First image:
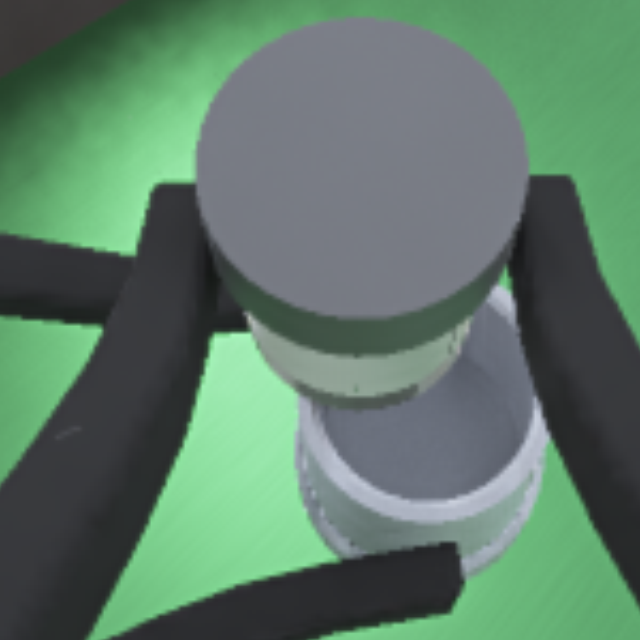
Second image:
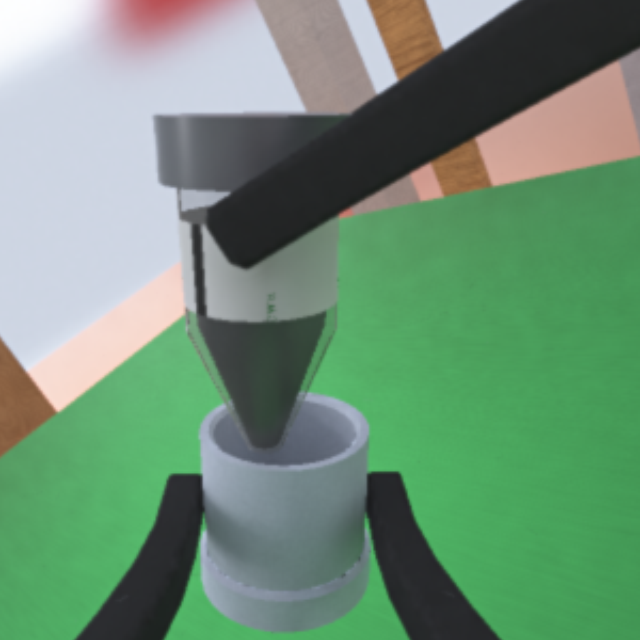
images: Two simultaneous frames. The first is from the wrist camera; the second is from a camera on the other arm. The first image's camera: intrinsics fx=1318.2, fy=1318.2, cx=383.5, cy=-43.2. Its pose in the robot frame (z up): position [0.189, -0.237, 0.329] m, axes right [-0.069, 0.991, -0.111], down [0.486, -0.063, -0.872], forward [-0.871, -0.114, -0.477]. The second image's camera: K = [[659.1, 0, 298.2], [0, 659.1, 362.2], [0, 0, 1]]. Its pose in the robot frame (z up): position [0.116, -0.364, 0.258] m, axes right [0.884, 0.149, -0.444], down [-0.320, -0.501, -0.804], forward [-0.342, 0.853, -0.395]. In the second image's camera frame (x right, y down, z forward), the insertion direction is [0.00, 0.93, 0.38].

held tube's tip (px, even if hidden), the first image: (358, 365)
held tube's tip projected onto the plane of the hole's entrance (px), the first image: (358, 366)
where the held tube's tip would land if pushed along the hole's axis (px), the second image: (265, 446)
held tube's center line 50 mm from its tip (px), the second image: (257, 178)
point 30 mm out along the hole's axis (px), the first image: (436, 301)
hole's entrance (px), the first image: (426, 384)
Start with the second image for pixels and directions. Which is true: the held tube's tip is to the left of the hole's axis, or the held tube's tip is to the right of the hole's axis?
left
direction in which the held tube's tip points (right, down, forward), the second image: [0.01, 0.93, 0.37]
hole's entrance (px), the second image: (284, 426)
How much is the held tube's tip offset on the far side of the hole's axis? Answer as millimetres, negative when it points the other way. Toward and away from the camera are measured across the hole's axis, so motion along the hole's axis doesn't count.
-8.5
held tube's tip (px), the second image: (265, 445)
